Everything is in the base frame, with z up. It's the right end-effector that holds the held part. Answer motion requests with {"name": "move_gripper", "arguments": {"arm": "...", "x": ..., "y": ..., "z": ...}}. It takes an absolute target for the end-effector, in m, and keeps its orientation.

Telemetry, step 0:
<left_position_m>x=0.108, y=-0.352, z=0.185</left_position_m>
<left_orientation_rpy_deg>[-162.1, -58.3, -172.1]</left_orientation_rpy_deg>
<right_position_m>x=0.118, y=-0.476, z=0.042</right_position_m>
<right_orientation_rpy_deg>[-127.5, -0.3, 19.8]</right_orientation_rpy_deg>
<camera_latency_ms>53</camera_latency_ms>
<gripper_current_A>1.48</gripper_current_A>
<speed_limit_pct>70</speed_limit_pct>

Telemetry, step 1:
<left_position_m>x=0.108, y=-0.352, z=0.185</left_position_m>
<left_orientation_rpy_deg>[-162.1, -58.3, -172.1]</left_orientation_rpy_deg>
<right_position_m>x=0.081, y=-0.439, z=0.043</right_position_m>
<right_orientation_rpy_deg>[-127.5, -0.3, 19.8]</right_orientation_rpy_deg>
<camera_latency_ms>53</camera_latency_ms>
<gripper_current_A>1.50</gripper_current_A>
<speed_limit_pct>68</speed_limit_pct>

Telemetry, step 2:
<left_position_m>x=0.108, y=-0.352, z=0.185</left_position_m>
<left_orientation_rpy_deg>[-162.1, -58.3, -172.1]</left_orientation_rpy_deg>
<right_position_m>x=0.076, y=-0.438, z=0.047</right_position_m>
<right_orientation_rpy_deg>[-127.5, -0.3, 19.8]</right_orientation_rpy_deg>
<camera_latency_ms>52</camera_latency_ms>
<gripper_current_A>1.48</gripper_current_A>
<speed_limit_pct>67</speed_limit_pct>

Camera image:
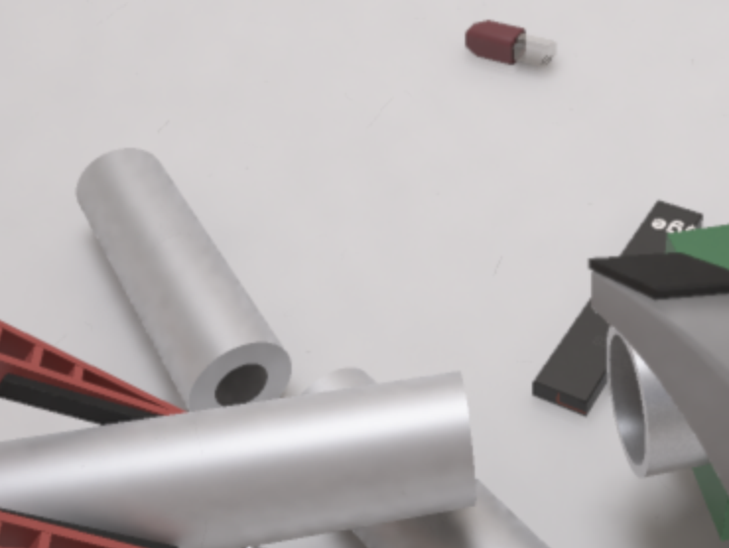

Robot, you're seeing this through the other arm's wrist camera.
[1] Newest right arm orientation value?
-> [-127.5, -0.3, 19.8]

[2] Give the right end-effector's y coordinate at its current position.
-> -0.438 m

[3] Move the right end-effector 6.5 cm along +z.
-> {"name": "move_gripper", "arguments": {"arm": "right", "x": 0.076, "y": -0.438, "z": 0.112}}
